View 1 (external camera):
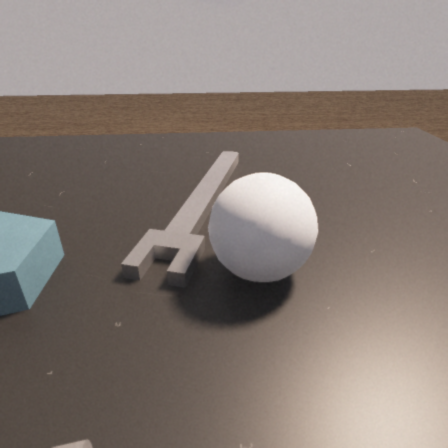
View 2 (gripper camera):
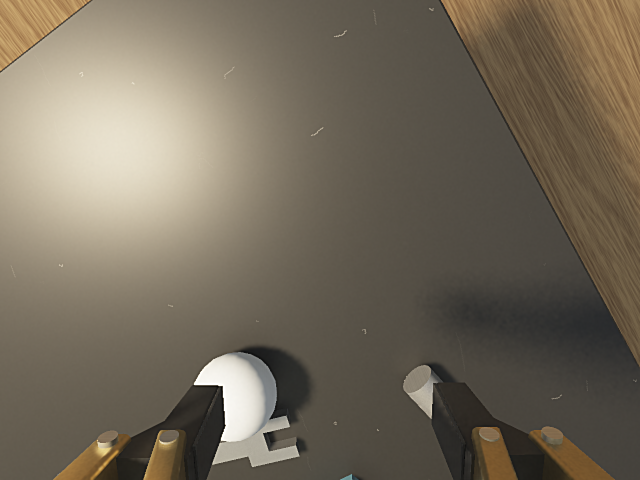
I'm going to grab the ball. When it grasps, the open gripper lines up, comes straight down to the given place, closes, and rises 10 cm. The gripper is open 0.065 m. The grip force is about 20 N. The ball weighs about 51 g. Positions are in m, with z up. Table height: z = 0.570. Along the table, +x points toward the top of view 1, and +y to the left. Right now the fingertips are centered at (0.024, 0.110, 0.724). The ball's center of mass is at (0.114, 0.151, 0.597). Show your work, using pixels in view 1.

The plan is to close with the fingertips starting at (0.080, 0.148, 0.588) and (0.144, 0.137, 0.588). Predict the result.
Open fingertips: (274, 284) and (280, 214)
Their height above the table: 0.018 m
Way in: clear.
The fingers overlap it by 0.037 m from their tips.
Width at the pads: 0.053 m
Once gripped, the pads press on it about 10° from head-on.
Weight: about 51 g
Center of mass: (262, 227), 0.009 m horizontally from the middle of where it's gripped
The pads can hold that.
Answer: It's held firmly, and lifts cleanly.
